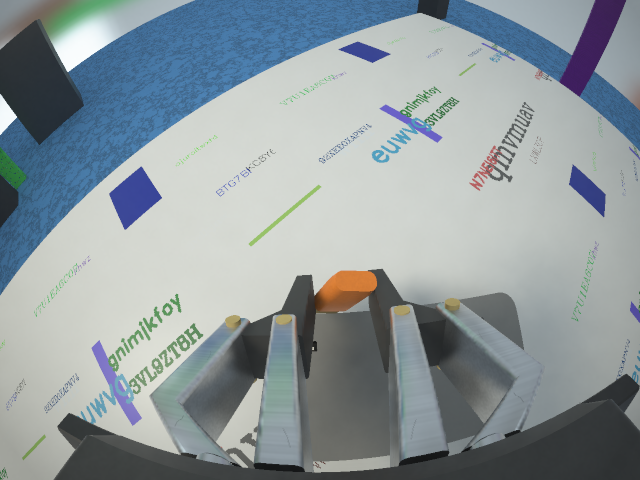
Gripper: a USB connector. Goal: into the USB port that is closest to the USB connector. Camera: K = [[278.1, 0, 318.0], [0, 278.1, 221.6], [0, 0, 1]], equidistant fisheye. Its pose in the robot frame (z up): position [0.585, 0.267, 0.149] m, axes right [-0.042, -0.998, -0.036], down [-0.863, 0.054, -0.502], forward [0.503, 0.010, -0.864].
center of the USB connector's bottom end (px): (323, 308)
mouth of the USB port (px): (303, 346)
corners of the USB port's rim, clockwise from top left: (290, 341), (316, 341), (317, 351), (290, 352)
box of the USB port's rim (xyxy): [290, 341, 317, 352]
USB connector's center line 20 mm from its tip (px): (337, 297)
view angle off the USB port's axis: 7 degrees
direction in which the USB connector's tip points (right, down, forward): [-0.24, 0.50, 0.83]
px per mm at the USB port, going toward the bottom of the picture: 2.0
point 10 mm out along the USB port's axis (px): (301, 345)
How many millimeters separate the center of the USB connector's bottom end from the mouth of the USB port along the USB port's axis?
Unclear when looking along the axis: probably 2 to 17 mm. A look from the side would help.
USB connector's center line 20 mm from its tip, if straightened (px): (323, 298)
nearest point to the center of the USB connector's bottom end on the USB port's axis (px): (302, 345)
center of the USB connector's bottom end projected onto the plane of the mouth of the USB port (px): (324, 312)
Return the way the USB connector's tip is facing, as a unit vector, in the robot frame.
[-0.01, 0.28, -0.96]
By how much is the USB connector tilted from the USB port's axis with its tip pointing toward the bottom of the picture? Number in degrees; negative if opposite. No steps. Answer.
+1
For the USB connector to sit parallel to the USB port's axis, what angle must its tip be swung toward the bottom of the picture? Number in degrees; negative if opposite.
-1
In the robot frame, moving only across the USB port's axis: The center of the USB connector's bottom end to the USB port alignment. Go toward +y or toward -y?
+y
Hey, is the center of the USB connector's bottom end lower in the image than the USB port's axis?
no
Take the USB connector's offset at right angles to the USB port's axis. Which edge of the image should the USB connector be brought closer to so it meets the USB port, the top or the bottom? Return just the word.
bottom
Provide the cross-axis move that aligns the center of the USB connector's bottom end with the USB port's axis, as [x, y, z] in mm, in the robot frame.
[-16.7, 10.5, 0.0]
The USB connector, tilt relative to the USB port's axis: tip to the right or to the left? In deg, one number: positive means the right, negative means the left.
-16
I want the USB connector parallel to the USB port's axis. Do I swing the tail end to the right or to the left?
left
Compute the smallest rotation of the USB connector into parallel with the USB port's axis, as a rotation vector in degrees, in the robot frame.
[-16, 0, 0]
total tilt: 16 degrees
